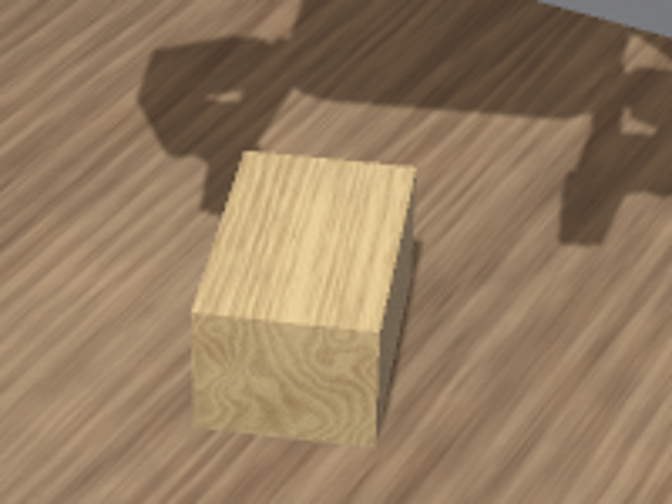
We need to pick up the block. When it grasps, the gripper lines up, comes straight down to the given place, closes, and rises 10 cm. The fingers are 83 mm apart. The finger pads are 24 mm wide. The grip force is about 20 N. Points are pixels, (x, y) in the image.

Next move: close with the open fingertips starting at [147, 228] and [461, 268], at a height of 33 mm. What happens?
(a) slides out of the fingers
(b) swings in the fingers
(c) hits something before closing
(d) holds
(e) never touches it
d
